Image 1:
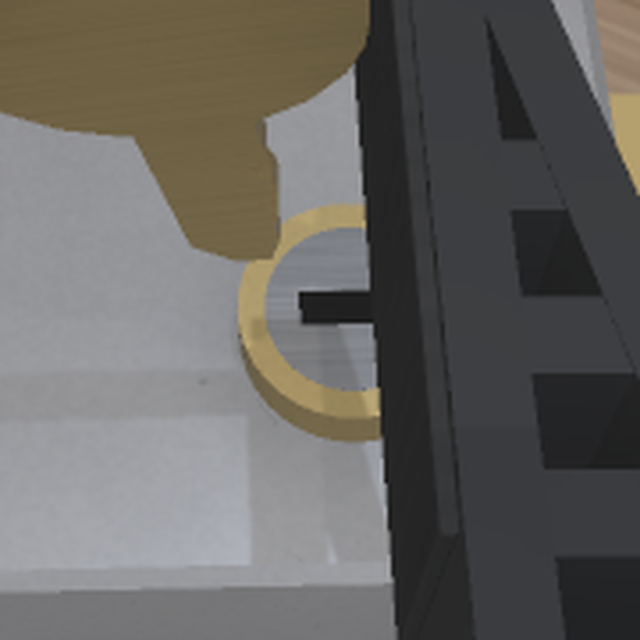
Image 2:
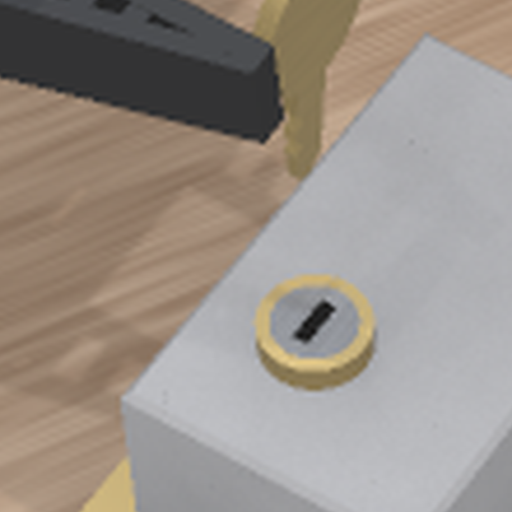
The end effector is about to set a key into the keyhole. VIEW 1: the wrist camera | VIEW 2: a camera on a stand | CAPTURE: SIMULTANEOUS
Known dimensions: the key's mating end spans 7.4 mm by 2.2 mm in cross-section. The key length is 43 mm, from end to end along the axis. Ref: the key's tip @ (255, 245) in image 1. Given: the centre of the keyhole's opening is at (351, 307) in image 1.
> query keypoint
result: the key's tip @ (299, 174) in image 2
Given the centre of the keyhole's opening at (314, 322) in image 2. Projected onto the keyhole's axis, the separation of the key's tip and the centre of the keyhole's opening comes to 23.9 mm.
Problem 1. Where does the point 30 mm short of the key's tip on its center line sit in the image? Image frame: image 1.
(147, 13)

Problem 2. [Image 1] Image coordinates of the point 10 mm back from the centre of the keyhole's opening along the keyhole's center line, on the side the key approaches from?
(352, 250)

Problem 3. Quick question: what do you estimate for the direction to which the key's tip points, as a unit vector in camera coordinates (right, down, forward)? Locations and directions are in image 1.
[0.24, 0.58, 0.78]

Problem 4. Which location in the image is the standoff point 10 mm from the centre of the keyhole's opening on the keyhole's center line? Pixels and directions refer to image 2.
(311, 282)

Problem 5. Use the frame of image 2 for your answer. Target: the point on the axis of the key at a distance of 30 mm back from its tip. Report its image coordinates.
(308, 19)

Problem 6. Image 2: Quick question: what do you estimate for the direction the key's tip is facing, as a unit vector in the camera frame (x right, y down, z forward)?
[-0.13, 0.64, 0.76]

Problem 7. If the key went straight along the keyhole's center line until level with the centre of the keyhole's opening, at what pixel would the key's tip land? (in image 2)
(307, 272)

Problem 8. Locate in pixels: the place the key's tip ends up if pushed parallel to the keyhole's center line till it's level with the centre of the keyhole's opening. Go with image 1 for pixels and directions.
(264, 383)

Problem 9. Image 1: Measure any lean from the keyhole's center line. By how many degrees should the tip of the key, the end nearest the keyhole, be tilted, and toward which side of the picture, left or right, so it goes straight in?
9.7° to the left

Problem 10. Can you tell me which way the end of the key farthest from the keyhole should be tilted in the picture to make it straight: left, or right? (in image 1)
Right

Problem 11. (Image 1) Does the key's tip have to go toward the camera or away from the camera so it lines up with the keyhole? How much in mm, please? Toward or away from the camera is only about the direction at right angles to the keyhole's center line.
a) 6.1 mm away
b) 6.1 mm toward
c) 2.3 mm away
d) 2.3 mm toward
a

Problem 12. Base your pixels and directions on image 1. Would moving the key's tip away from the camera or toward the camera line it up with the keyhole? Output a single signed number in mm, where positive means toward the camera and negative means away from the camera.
-6.1

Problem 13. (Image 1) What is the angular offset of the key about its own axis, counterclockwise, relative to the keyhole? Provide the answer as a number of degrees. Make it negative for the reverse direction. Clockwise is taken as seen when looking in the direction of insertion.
0.0
